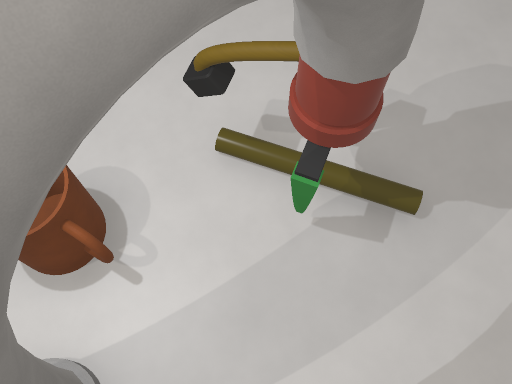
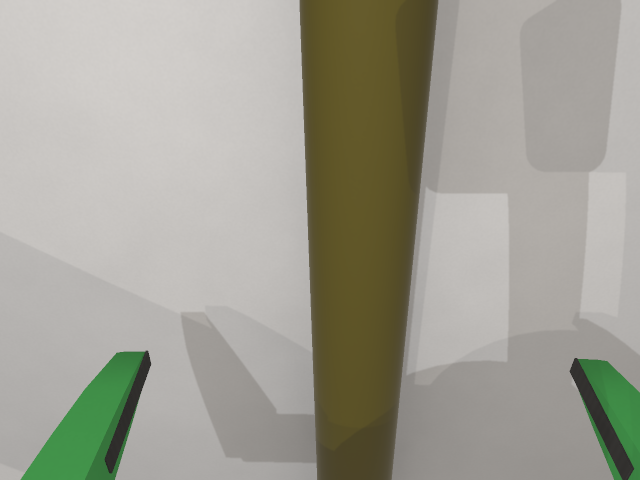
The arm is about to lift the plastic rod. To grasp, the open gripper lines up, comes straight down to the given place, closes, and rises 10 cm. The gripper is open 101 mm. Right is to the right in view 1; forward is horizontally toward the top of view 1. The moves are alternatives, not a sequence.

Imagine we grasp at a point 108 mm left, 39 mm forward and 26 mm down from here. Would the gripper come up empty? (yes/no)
yes

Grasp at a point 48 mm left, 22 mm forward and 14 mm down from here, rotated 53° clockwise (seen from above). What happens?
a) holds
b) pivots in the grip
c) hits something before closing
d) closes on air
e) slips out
e

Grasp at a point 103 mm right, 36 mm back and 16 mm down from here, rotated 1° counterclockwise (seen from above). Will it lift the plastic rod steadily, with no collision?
No.
